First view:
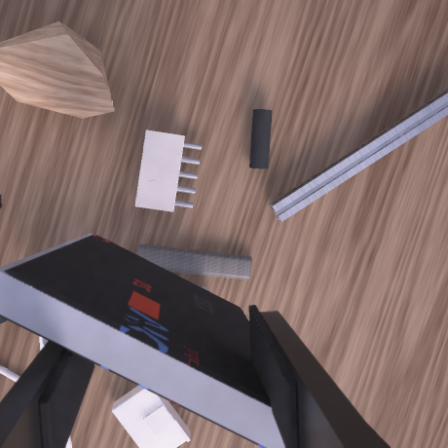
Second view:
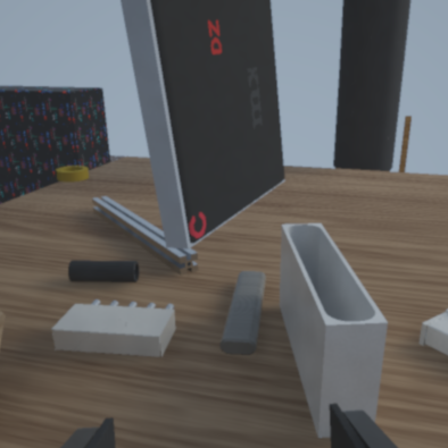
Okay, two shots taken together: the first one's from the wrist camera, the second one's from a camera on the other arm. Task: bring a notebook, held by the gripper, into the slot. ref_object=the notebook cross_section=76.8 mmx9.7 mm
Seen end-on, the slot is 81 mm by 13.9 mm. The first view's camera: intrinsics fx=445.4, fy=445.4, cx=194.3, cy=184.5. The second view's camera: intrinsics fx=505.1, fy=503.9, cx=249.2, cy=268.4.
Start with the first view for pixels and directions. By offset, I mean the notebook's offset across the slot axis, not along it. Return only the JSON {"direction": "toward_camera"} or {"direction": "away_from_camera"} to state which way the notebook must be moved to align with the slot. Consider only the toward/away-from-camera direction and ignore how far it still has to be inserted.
{"direction": "away_from_camera"}
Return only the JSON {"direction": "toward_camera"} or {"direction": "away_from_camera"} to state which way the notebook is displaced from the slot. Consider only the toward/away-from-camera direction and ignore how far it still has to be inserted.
{"direction": "toward_camera"}
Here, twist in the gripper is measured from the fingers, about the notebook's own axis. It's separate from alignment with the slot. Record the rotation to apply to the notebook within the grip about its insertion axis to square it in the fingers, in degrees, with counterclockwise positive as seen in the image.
+30°
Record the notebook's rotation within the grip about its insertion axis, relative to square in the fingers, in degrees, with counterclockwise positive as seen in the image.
-30°
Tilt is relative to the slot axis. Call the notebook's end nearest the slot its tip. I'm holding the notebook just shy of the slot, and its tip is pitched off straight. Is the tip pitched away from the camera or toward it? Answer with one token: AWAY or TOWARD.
AWAY
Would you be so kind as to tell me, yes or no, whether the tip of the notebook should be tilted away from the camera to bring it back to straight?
No
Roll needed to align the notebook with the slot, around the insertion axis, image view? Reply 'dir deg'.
ccw 30
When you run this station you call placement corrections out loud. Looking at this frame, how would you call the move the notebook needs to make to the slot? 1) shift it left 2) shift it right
1
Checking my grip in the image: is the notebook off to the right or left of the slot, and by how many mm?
Right, 12 mm
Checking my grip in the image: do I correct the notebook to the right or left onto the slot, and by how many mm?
Left, 12 mm
